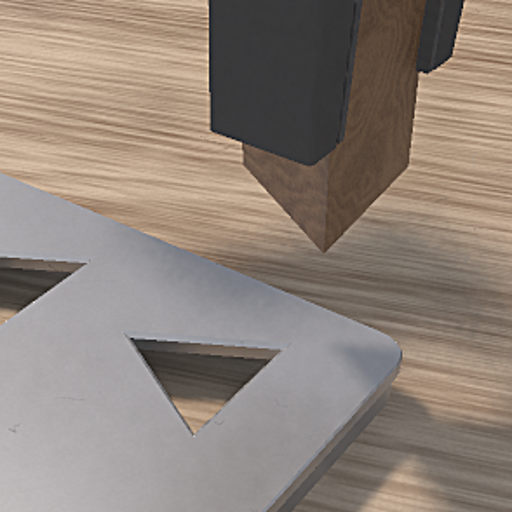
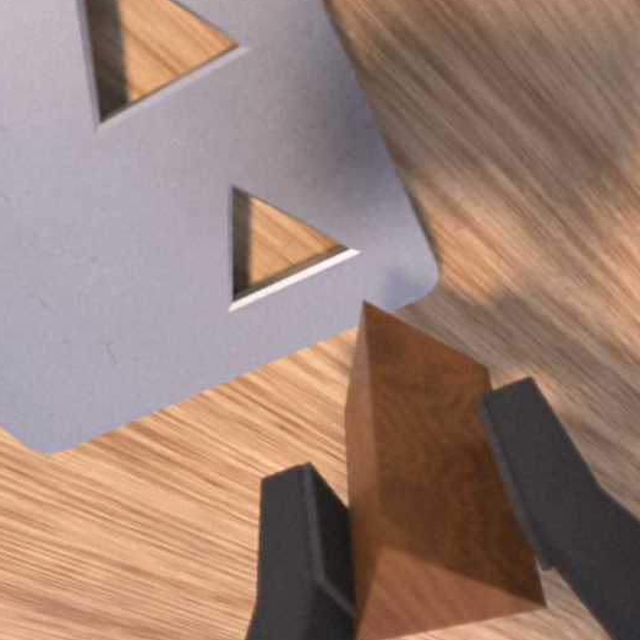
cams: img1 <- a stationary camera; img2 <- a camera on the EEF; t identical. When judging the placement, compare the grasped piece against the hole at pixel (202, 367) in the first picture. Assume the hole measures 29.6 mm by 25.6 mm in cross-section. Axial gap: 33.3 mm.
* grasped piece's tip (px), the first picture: [324, 193]
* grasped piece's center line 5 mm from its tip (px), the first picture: [325, 168]
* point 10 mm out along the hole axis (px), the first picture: [204, 325]
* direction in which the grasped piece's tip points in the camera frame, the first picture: [0.05, 0.69, 0.72]
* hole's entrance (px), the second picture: [272, 251]
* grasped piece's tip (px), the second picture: [397, 362]
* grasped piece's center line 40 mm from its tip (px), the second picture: [422, 558]
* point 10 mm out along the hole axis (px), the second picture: [275, 279]
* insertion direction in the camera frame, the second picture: [-0.09, -0.69, 0.72]
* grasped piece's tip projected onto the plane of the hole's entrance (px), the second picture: [369, 257]
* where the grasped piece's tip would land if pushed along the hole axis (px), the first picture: [305, 344]

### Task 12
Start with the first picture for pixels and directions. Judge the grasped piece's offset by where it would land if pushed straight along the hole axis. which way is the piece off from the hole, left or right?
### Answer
right

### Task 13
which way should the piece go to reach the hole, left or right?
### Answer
left

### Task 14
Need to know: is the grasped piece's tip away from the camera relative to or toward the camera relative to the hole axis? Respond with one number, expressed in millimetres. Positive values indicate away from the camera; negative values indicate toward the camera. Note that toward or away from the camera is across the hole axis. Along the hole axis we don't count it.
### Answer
9.4

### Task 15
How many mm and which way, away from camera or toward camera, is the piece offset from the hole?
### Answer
9.4 mm away from the camera.

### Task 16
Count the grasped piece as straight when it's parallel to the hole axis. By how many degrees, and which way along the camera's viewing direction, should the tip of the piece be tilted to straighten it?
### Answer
4° toward the camera

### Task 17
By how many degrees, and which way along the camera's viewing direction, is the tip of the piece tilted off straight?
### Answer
4° away from the camera
